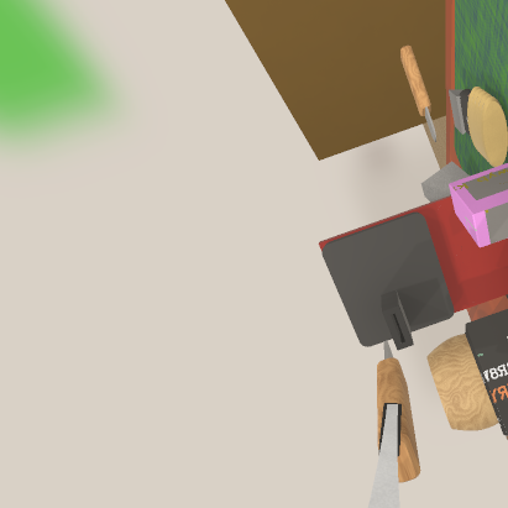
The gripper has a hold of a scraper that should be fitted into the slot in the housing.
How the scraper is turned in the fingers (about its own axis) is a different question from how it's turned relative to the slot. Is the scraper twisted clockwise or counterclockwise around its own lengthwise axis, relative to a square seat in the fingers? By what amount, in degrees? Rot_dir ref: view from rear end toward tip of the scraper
counterclockwise, 20°
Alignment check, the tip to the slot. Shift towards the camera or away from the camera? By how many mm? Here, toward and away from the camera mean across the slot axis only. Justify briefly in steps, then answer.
Tip at (390,350), slot at (398,328)
Gap along the axis ≈ 17.3 mm
Pushed straight in, it lands at (389,339)
Its miss has a component of 9.5 px away from the camera
Scale that way ≈ 1.37 px/mm
Offset = 9.5 / 1.37 = 6.9 mm
Answer: towards, 6.9 mm
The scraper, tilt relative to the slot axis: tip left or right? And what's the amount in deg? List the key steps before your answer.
Tip at (390,350)
50 mm back along its center line: (393,391)
If it were straight, that would be at (393,391)
The difference has a component of 0.0 px right
At about 1.95 px/mm, that's 0.0 / 1.95 = 0.0 mm
Its rear end leans asin(0.0 / 50) = 0° that way
Answer: 0°
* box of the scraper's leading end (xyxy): [386, 341, 393, 358]
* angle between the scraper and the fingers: 5°
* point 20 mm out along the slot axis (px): (400,340)
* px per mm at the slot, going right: 1.5
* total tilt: 0°
